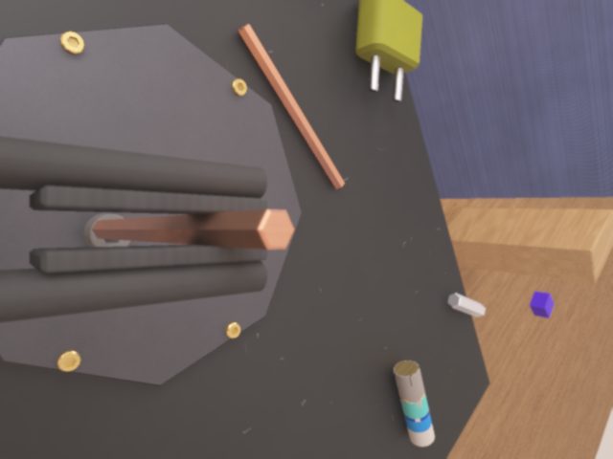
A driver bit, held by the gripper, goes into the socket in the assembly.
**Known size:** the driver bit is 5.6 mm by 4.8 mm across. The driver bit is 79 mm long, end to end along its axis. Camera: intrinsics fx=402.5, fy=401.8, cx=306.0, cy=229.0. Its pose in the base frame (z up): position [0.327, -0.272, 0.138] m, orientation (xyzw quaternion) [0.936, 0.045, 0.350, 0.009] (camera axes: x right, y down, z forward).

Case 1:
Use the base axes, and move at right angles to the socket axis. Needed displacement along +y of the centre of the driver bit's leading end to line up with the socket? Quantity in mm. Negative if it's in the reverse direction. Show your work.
Move right ≈ 4.4 mm, along [0.99, 0.12, 0.00]
Move down in the image ≈ 1.9 mm, along [0.12, -0.99, 0.00]
y: 4.4 × 0.12 + 1.9 × -0.99 = -1.4 mm
Final answer: -1.4

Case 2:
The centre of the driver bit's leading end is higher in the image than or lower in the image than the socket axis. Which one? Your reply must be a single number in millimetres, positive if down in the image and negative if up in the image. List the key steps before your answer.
Tip at (102, 229), socket at (112, 234)
Gap along the axis ≈ 7.7 mm
Pushed straight in, it lands at (95, 228)
Its miss has a component of 6.6 px up in the image
Scale that way ≈ 3.46 px/mm
Offset = 6.6 / 3.46 = 1.9 mm
Final answer: -1.9

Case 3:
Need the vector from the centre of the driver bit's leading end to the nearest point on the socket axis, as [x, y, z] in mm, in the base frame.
[4.6, -1.4, 0.0]

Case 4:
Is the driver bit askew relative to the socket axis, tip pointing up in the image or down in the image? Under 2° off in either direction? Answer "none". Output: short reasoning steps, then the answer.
Tip at (102, 229)
50 mm back along its center line: (179, 229)
If it were straight, that would be at (180, 243)
The difference has a component of 13.6 px up in the image
At about 5.67 px/mm, that's 13.6 / 5.67 = 2.4 mm
Its rear end leans asin(2.4 / 50) = 3° that way, so its tip points down in the image
Final answer: down

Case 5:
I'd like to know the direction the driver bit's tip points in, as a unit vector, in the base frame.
[0.01, -0.05, -1.00]

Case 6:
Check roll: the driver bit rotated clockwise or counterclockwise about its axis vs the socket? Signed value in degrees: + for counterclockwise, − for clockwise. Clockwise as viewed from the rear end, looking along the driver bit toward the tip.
0

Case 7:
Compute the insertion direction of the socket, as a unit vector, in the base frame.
[0.00, 0.00, -1.00]

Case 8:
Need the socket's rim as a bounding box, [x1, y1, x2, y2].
[101, 224, 122, 243]

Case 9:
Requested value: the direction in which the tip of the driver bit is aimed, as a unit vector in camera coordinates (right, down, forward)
[-0.65, 0.00, 0.76]
